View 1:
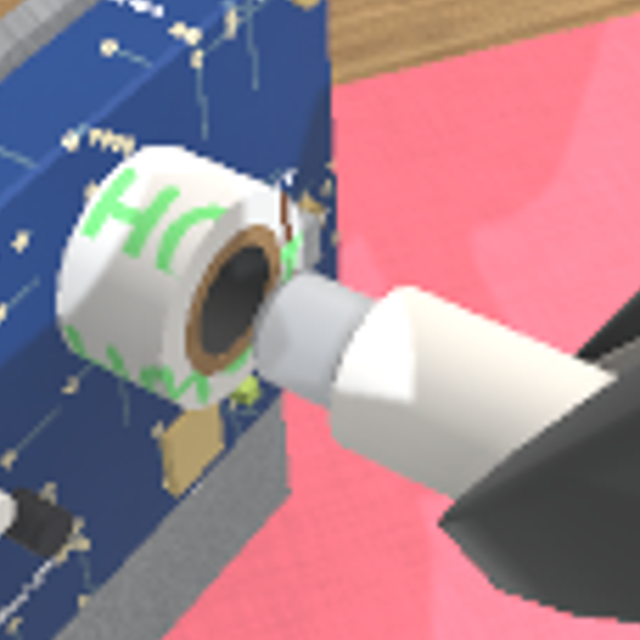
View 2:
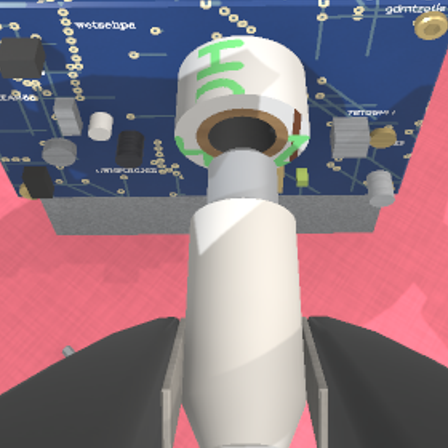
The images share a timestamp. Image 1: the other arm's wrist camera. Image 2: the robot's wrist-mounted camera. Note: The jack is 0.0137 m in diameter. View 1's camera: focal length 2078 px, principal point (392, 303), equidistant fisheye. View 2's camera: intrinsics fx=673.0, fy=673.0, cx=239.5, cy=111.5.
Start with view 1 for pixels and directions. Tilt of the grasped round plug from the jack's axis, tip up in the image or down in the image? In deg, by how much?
0°

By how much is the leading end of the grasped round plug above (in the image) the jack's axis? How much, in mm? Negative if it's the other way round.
-0.1

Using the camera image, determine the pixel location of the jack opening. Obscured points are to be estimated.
(234, 300)

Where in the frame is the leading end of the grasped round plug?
(275, 319)

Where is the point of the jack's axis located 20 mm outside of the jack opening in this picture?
(380, 367)

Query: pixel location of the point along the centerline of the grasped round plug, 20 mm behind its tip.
(424, 388)

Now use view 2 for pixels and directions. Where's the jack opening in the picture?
(242, 137)

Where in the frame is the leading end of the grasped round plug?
(242, 161)

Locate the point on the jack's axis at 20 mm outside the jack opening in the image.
(243, 226)

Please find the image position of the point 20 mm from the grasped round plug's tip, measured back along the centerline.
(243, 255)

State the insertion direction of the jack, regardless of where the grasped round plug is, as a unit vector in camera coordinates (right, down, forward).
[-0.01, -0.79, 0.62]

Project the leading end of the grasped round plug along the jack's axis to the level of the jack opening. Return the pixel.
(242, 137)

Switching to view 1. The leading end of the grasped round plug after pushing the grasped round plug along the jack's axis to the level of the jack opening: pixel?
(234, 300)

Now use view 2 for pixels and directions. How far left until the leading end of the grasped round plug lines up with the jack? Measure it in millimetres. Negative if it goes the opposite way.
0.0
